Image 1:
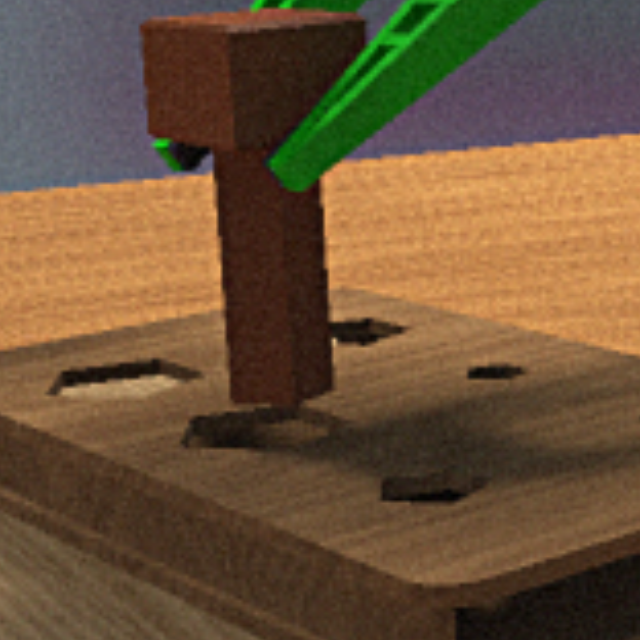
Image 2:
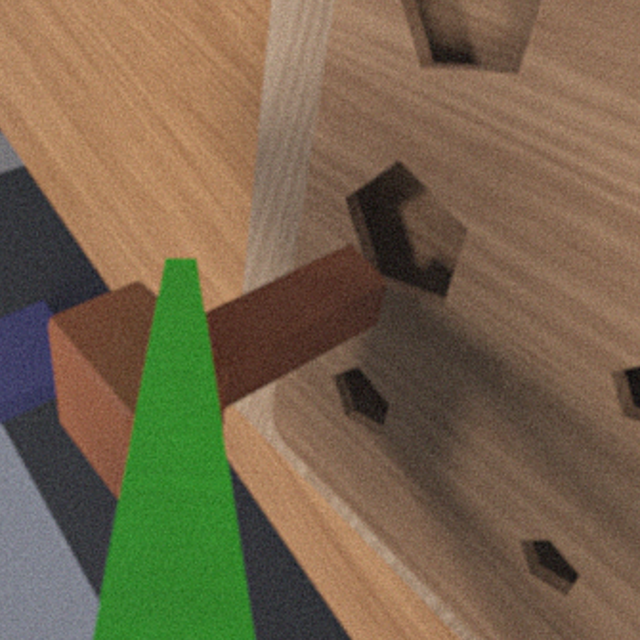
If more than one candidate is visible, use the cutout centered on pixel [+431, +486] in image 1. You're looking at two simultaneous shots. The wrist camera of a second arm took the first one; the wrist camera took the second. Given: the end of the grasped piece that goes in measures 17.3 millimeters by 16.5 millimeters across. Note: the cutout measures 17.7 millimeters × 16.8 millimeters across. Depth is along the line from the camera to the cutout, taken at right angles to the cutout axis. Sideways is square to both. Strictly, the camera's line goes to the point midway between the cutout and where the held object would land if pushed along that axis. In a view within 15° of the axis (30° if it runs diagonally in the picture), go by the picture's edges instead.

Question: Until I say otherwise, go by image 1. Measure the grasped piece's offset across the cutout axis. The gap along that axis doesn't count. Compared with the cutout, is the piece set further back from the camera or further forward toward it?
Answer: Further back
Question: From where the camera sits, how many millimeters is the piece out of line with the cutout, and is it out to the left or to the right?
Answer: 23 mm, to the left
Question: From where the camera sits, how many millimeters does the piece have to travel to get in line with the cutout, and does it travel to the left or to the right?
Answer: 23 mm, to the right
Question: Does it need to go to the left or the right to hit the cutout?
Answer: right
